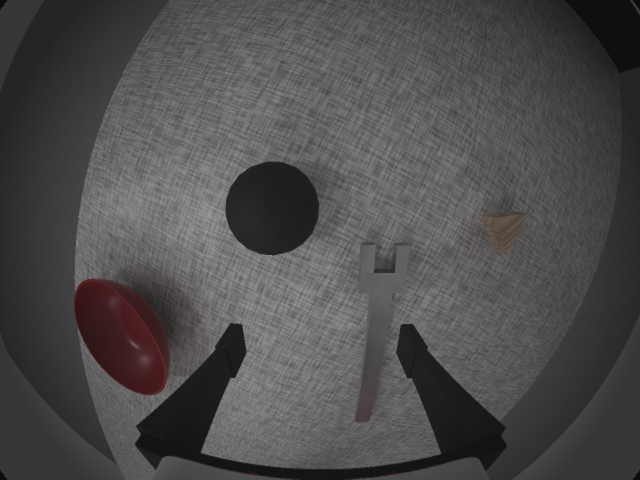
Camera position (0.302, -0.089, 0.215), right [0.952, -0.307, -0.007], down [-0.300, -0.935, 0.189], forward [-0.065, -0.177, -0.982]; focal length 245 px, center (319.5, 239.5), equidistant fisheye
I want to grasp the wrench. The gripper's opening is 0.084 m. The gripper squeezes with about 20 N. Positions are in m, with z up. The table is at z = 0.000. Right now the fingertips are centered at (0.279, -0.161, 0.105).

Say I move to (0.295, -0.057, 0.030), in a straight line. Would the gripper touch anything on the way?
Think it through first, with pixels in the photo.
Path of the gripper's tip: (321, 342) to (299, 157)
Height above the table: 0.105 m to 0.030 m
After 0.067 m, a finger hits the ball at (240, 216).
Answer: Yes.

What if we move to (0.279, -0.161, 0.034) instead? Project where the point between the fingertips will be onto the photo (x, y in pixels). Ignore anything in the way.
(321, 291)

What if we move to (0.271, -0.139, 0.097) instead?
(294, 305)

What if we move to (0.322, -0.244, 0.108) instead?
(417, 412)

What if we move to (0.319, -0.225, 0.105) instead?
(409, 395)

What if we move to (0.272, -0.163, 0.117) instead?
(308, 362)

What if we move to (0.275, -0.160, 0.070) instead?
(315, 311)

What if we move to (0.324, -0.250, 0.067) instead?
(405, 379)

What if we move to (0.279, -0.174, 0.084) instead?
(327, 339)
